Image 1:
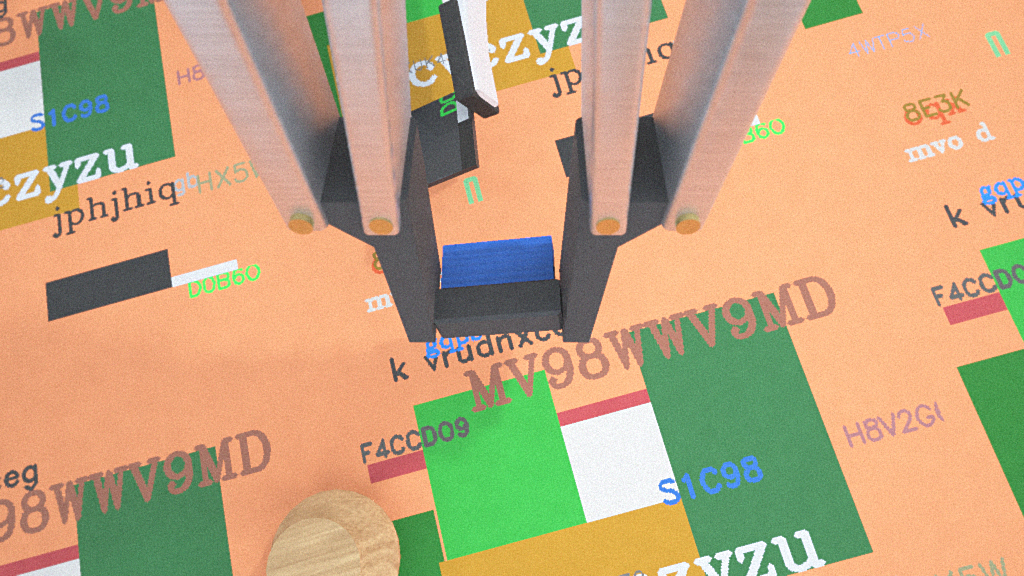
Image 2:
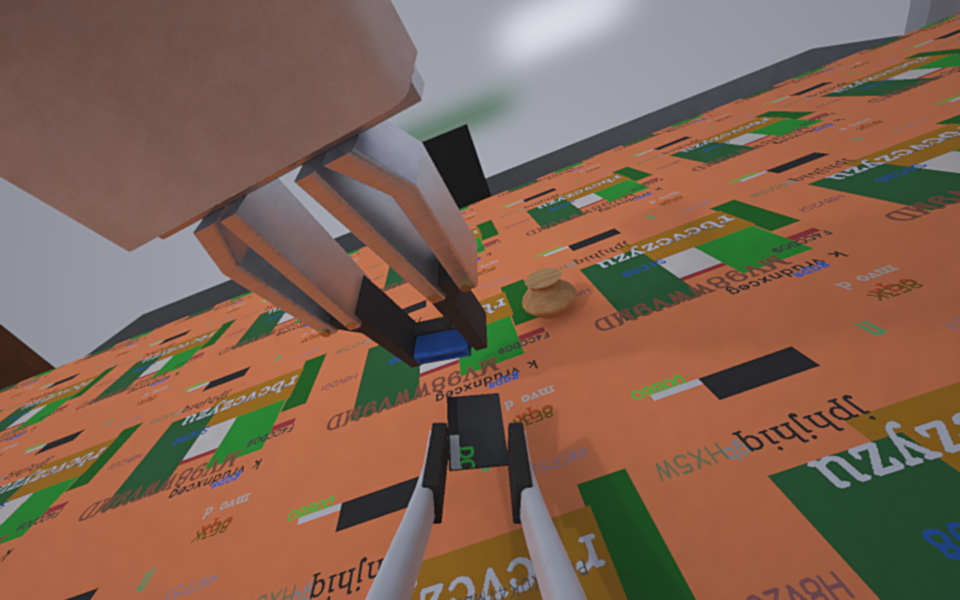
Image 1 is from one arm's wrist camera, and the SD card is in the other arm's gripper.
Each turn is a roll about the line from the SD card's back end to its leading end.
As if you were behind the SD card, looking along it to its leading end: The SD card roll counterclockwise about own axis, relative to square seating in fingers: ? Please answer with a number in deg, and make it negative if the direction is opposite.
0
